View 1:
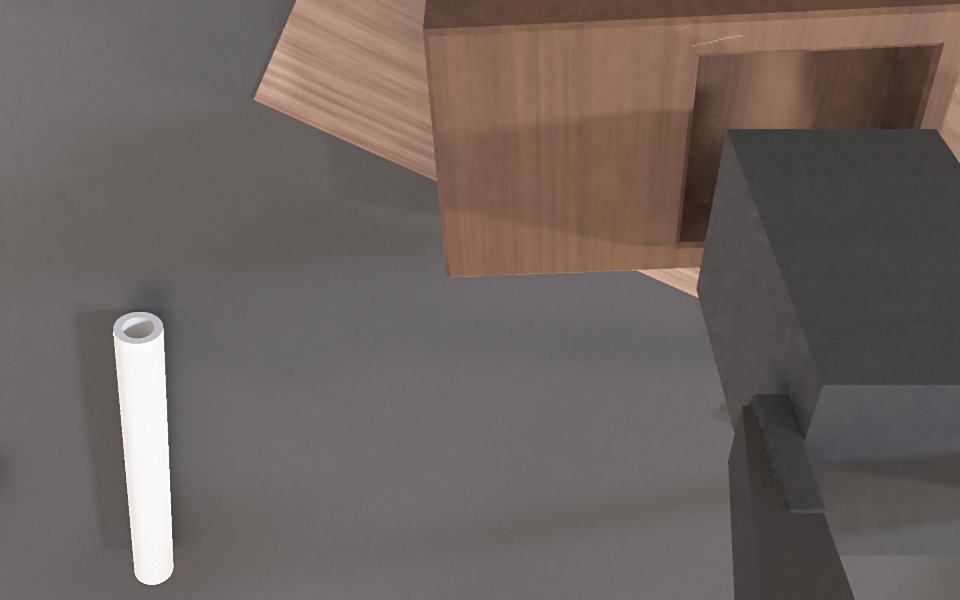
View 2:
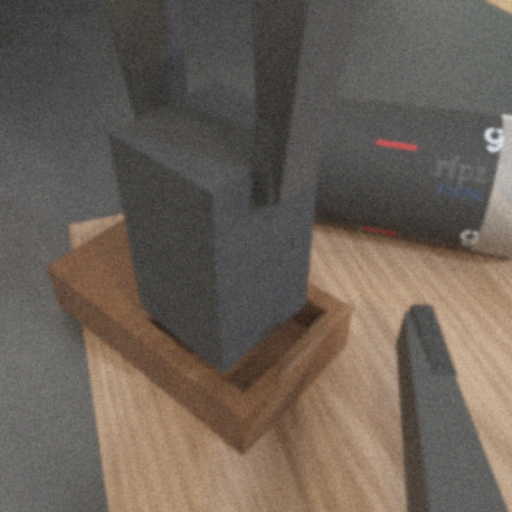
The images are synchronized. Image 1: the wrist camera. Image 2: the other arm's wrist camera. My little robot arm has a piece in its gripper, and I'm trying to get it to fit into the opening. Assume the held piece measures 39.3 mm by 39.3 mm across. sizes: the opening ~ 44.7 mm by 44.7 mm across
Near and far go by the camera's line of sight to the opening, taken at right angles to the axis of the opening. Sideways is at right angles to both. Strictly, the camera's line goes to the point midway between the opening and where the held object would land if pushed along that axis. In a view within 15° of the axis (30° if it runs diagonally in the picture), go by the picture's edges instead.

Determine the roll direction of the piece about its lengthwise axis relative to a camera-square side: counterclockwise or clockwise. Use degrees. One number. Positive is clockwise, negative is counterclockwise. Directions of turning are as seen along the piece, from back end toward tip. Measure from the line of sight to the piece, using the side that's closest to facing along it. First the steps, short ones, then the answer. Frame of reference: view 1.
Across its tip, its midline runs from [710, 214] to [906, 214]
Square to the camera, that would run from [715, 253] to [906, 172]
So it's rolled about 30° clockwise
=> 30
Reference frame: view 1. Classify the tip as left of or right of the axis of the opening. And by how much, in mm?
3.1 mm left
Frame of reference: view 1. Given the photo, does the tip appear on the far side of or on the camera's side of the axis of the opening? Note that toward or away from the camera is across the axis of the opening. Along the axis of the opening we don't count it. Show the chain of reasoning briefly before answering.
View 1: tip at [808, 214], opening at [798, 154]
View 2: tip at [223, 305], opening at [237, 314]
Let g be the gap along the axis, d the offset away from view 1's camera, and s the offset to the right in view 1
s ≈ -3.1 mm
In view 1 it looks 11.8 mm out along the axis: 0.59 g + 0.81 d + 0.01 s = 11.8
In view 2 it looks 3.1 mm out along the axis: 0.66 g - 0.72 d - 0.19 s = 3.1
Solving: g = 11.0 mm, d = 6.6 mm
=> far side
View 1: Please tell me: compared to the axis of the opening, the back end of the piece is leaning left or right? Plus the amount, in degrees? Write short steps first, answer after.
Tip at [808, 214]
50 mm back along its center line: [888, 395]
If it were straight, that would be at [888, 395]
The difference has a component of 0.0 px right
At about 6.57 px/mm, that's 0.0 / 6.57 = 0.0 mm
Its back end leans asin(0.0 / 50) = 0° that way
=> 0°
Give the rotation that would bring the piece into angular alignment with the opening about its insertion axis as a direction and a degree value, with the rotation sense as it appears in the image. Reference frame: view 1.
anticlockwise 3 deg
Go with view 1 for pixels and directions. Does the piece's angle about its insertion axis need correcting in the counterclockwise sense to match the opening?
Yes.
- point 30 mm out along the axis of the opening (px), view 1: [840, 242]
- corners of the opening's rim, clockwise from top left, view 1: [699, 58], [937, 47], [885, 237], [679, 245]
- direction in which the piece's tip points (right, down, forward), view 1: [0.00, -0.65, 0.76]
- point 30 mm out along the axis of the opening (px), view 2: [236, 252]
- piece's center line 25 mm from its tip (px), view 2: [220, 250]
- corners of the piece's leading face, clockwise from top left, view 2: [140, 307], [224, 250], [306, 304], [222, 374]
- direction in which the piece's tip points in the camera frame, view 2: [0.02, 0.75, 0.67]
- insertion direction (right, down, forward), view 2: [0.02, 0.75, 0.67]
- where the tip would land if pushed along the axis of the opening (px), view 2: [224, 327]
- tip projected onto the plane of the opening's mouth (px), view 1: [794, 183]
